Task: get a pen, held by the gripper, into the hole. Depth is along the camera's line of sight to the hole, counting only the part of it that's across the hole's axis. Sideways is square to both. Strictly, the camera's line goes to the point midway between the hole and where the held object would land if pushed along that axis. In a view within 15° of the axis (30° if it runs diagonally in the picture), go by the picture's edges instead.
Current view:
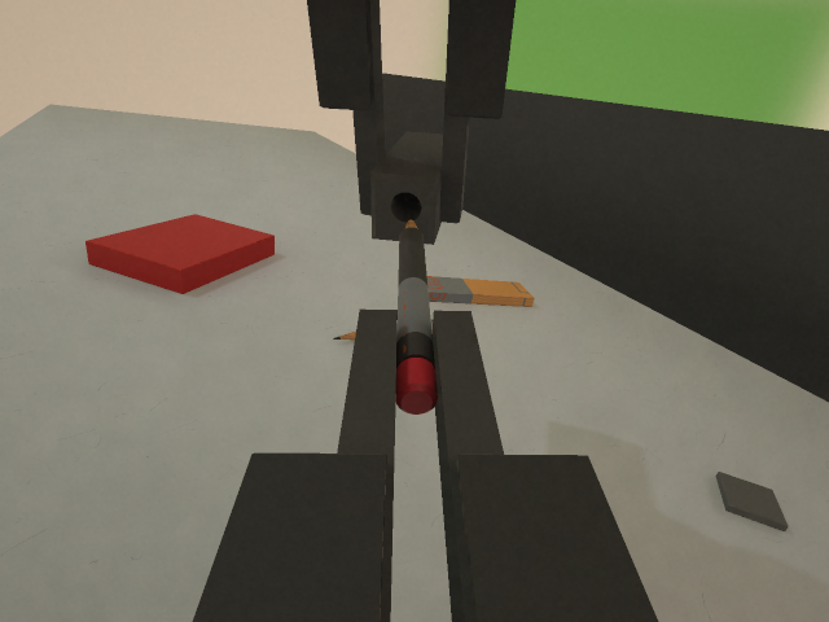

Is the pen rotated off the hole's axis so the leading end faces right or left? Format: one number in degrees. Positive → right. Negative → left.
-9
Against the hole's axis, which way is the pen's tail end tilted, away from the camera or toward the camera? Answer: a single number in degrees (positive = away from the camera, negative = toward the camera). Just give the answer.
-6
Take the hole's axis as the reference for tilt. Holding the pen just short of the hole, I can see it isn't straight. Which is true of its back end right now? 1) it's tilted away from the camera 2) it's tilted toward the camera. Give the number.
2
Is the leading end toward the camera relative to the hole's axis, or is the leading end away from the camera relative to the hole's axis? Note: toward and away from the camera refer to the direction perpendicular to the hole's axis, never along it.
Away
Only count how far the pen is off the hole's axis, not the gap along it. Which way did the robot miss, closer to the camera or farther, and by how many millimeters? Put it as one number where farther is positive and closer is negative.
+2 mm
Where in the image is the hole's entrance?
(406, 207)
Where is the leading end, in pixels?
(410, 218)
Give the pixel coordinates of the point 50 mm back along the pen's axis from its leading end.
(413, 286)
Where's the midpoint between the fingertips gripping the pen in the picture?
(414, 330)
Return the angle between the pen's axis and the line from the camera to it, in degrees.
20 deg
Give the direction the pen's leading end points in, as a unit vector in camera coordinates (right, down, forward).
[-0.02, -0.52, 0.85]
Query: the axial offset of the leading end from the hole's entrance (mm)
2 mm
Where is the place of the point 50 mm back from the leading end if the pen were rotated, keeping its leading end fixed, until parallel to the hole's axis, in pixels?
(377, 287)
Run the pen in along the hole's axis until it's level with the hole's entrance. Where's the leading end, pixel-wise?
(411, 216)
